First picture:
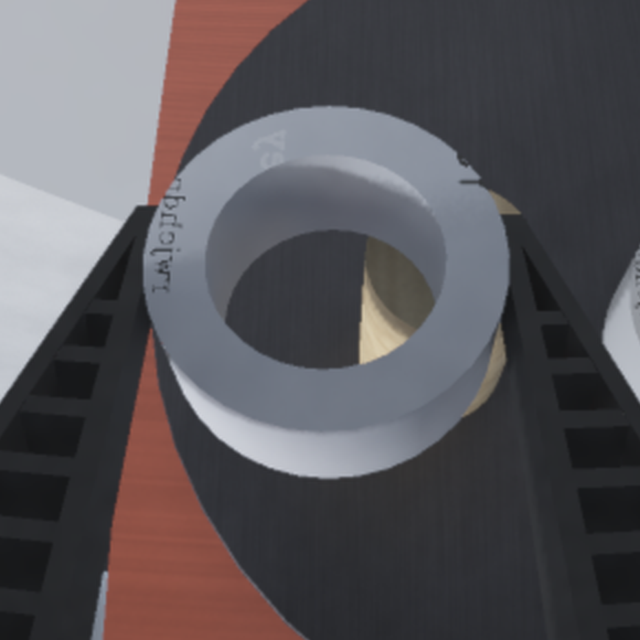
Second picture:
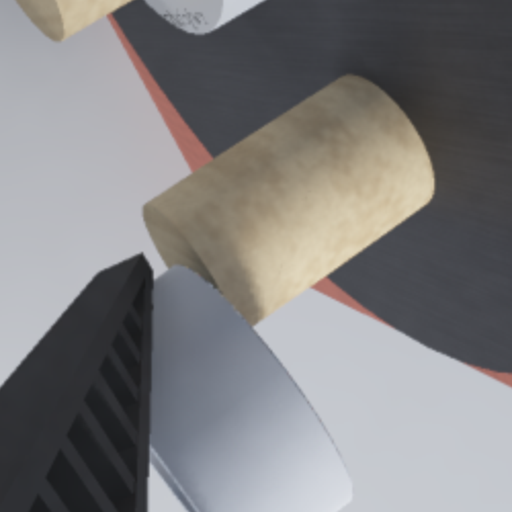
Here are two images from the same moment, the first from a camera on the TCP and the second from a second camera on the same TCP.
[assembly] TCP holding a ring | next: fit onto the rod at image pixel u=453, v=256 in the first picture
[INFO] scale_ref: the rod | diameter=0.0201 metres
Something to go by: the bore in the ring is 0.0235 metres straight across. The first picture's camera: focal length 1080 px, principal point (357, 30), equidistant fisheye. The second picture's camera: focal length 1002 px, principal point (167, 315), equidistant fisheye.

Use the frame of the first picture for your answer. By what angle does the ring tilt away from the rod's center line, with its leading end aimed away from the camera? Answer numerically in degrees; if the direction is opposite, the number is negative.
-1

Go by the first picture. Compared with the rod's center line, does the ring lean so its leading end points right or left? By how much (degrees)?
2° right

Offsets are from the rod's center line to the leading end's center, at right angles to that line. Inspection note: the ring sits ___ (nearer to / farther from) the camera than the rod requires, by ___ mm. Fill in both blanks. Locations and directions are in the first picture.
Nearer to, 10.3 mm

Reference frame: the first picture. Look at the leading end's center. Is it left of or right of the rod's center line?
left

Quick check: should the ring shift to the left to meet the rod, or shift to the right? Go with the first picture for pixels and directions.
It should shift to the right.
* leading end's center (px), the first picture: (331, 322)
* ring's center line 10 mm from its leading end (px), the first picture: (327, 283)
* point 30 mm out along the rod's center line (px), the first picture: (483, 110)
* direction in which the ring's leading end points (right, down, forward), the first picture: [0.02, 0.63, 0.78]
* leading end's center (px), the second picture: (261, 383)
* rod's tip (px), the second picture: (188, 272)
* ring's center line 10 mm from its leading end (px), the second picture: (195, 432)
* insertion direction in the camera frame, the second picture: [0.81, -0.56, 0.16]
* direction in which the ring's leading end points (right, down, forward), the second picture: [0.80, -0.58, 0.14]
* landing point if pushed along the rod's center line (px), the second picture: (266, 379)
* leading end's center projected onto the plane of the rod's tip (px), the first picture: (331, 325)

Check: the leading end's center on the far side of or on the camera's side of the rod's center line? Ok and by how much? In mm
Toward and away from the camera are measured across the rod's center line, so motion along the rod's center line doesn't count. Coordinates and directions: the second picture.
1.6 mm to the camera's side

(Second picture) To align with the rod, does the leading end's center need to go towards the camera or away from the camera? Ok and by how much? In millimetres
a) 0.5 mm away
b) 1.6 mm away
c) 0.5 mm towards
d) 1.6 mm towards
b

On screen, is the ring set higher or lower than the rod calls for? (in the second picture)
lower

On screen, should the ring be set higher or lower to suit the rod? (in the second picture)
higher
